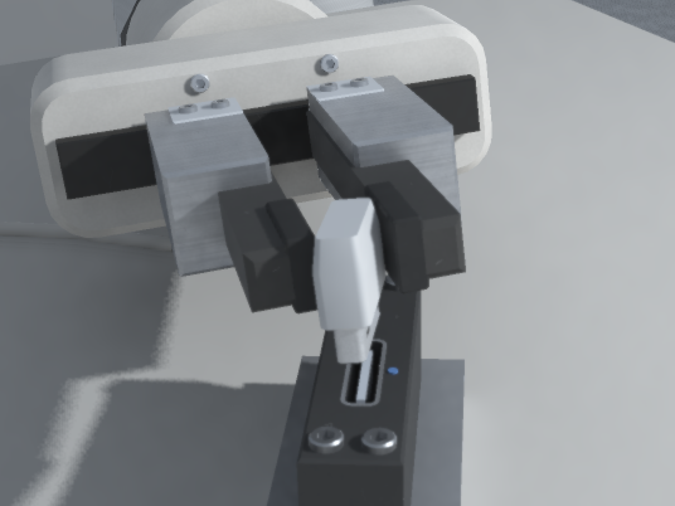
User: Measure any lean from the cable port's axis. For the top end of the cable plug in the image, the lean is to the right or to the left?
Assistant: left
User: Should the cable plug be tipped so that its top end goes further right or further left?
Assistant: right
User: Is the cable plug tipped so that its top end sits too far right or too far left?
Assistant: left
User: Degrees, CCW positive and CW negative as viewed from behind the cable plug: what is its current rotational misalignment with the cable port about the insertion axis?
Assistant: -2°
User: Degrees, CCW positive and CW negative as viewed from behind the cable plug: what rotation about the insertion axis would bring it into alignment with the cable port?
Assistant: 2°
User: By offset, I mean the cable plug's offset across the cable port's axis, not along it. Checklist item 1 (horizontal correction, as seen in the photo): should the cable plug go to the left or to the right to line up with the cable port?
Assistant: Right
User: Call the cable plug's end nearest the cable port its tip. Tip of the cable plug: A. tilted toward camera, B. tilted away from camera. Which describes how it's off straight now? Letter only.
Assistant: A
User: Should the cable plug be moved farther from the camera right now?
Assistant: Yes
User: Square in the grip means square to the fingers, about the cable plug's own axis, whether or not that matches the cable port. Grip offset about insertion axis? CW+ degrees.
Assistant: +19°
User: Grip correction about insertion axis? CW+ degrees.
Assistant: -19°
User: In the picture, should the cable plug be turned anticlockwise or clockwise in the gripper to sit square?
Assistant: anticlockwise
